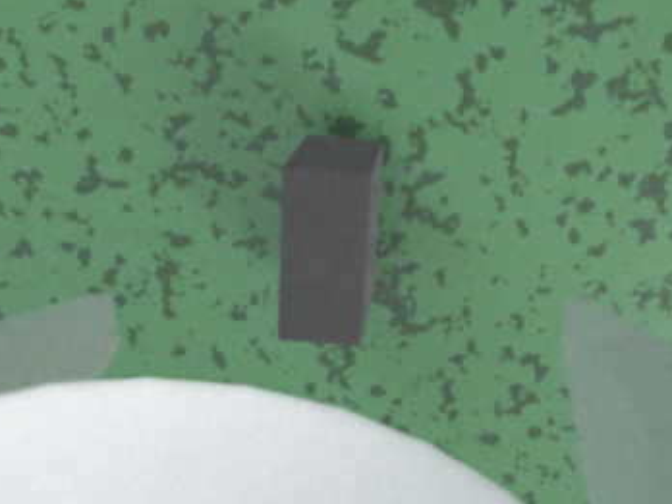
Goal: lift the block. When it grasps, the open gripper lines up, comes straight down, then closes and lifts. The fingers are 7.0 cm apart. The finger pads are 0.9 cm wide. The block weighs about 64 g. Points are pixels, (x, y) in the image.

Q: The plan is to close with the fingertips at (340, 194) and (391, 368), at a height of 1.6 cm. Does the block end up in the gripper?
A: No.
